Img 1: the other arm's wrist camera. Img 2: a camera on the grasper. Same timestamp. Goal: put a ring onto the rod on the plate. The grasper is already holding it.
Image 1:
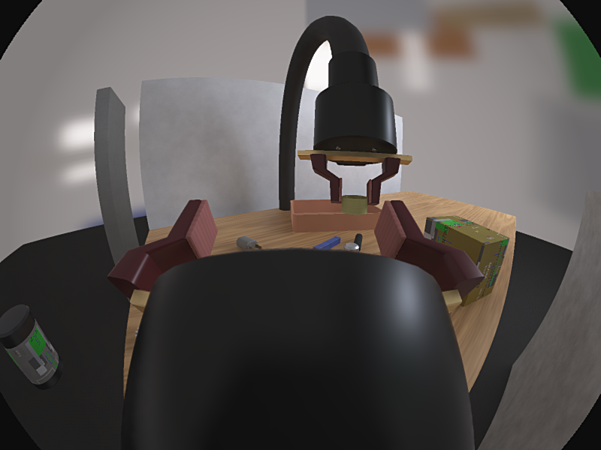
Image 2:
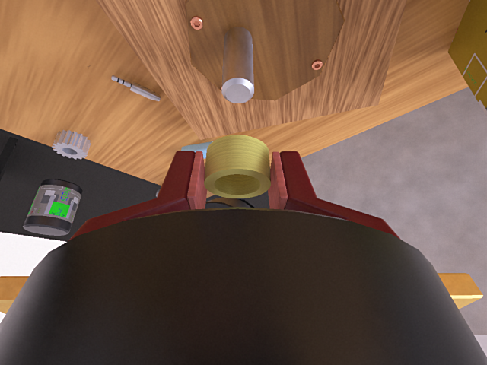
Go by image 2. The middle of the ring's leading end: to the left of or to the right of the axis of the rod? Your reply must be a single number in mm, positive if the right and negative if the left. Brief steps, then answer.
Leading end at (237, 153), rod at (237, 94)
Gap along the axis ≈ 34.4 mm
Pushed straight on, it lands at (238, 92)
Its miss has a component of 0.1 px to the right
Scale that way ≈ 2.11 px/mm
Offset = 0.1 / 2.11 = 0.0 mm
=> 0.0

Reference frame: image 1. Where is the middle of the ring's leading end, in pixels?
(354, 211)

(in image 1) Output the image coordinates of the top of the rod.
(351, 244)

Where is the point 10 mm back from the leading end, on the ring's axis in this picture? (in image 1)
(354, 201)

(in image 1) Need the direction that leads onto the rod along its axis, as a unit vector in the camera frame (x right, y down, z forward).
[0.00, 0.95, 0.31]

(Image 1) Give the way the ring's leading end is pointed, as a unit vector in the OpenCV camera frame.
[0.01, 0.95, 0.31]

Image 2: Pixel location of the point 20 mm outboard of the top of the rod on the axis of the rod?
(237, 127)

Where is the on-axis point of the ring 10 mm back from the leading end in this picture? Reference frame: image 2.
(237, 175)

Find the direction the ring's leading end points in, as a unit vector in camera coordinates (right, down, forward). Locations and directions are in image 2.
[0.00, -0.89, 0.45]

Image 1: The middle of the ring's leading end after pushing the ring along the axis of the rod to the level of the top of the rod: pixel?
(351, 244)
